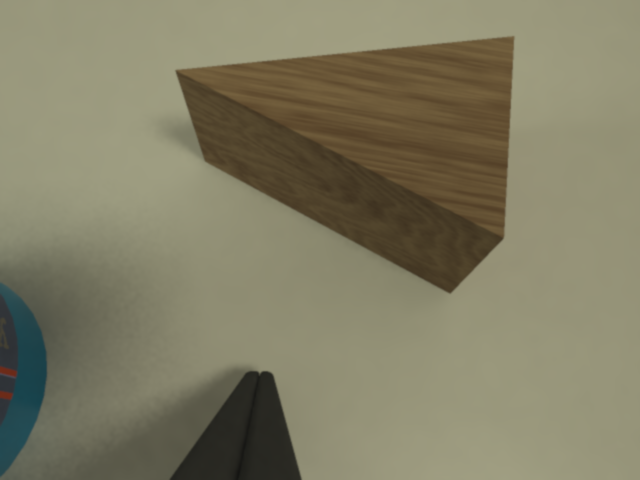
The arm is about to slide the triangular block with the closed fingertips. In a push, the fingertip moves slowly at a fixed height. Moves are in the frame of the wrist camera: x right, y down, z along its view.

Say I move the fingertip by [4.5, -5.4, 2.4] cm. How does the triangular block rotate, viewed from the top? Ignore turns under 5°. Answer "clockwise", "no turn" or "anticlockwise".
anticlockwise

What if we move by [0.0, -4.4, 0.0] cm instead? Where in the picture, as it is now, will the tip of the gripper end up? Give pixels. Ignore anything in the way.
[259, 194]

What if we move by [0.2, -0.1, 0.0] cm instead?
[269, 371]
